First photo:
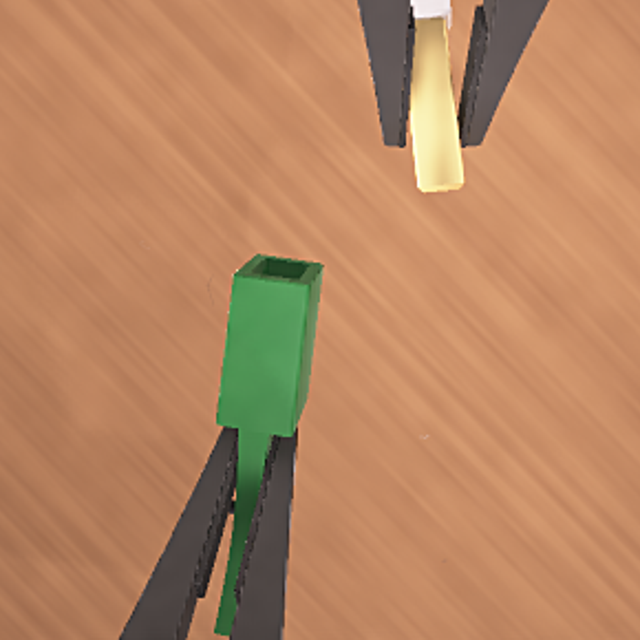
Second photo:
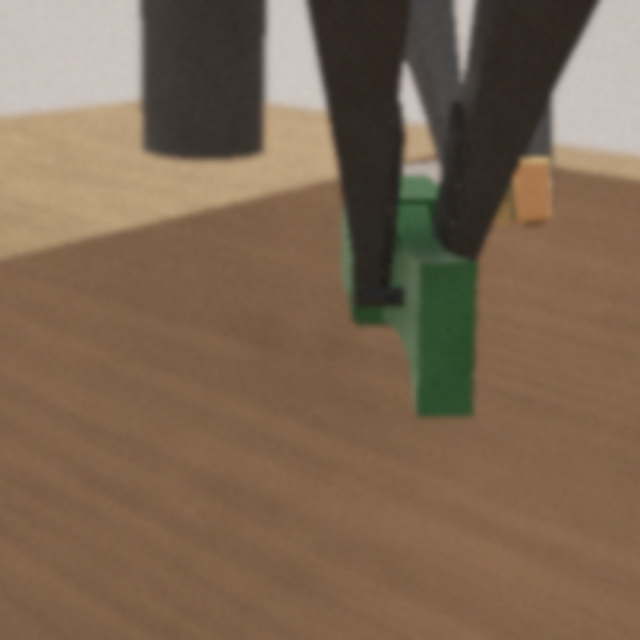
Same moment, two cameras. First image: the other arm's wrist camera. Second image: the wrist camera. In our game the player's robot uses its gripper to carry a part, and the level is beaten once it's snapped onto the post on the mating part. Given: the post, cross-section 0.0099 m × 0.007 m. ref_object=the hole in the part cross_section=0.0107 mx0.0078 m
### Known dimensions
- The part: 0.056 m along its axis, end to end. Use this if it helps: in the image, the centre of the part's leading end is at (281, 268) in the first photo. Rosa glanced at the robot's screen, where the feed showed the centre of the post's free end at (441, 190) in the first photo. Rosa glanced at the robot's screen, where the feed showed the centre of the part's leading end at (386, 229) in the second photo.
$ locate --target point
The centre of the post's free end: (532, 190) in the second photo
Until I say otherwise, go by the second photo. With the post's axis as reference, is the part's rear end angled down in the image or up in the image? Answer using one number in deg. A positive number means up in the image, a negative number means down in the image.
-8
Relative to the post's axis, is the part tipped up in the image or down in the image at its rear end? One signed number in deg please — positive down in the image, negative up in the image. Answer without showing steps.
8
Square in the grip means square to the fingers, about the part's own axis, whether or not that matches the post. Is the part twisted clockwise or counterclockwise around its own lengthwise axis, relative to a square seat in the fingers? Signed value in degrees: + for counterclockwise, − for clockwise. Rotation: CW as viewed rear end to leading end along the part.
0
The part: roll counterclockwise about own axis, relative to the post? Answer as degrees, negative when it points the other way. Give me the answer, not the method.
-2
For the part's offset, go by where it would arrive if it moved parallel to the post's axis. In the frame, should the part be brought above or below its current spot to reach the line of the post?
Above
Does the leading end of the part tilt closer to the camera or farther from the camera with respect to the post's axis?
farther
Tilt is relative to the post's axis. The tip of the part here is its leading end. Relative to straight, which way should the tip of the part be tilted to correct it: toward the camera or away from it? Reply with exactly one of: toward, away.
toward
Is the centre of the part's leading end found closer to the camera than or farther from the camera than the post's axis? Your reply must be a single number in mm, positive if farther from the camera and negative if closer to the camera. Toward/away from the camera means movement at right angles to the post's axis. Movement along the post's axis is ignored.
-26.8
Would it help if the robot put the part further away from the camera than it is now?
Yes
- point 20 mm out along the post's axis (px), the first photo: (457, 324)
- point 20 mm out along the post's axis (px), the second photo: (601, 188)
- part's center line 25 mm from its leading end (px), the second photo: (406, 266)
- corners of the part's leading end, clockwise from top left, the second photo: (342, 175), (431, 174), (429, 282), (342, 282)
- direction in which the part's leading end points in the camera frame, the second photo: [0.01, -0.22, 0.98]
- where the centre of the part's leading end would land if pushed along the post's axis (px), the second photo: (365, 228)
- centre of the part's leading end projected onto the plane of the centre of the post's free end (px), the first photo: (276, 207)
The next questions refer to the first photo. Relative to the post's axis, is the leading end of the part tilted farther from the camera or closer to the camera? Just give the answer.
closer
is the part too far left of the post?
yes
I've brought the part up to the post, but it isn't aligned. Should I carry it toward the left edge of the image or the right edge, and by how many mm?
The right edge, 26.4 mm
